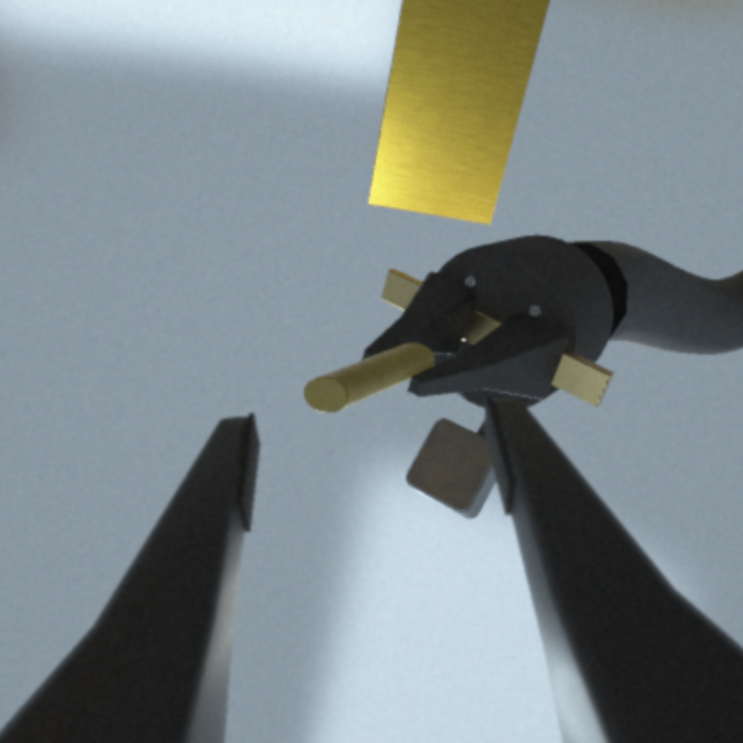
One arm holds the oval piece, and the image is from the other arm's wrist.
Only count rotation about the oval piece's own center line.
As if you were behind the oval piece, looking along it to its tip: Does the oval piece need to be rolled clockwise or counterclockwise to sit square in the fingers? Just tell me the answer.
Counterclockwise
